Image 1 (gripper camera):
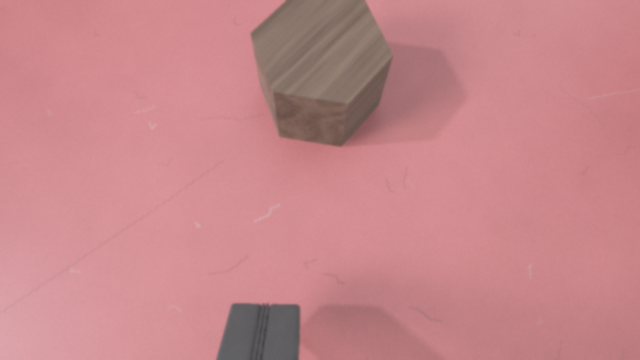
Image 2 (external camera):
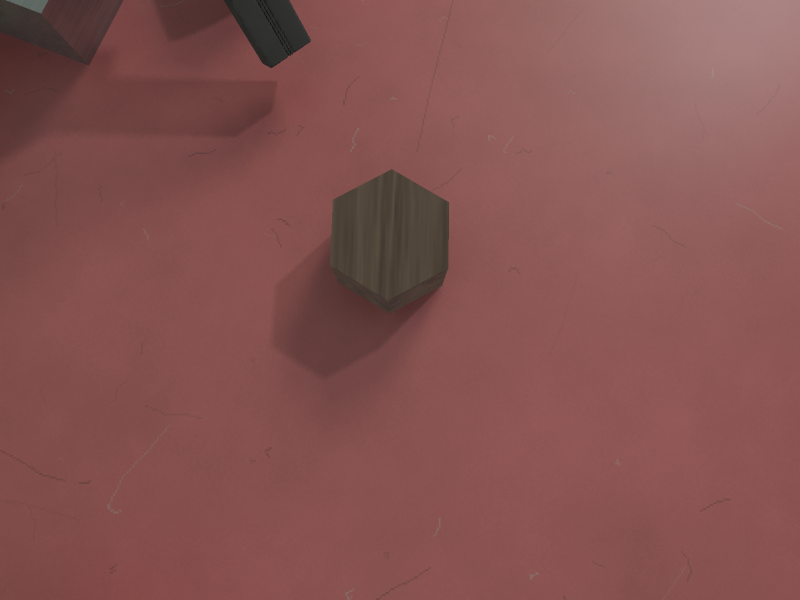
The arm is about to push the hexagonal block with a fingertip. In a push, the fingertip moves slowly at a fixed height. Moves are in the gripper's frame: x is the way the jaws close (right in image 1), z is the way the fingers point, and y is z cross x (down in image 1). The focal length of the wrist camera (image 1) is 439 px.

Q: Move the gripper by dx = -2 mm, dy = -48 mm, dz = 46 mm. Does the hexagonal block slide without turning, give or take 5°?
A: No.

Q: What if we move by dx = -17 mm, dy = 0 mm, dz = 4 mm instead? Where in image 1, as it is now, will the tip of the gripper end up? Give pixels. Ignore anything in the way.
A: [196, 309]
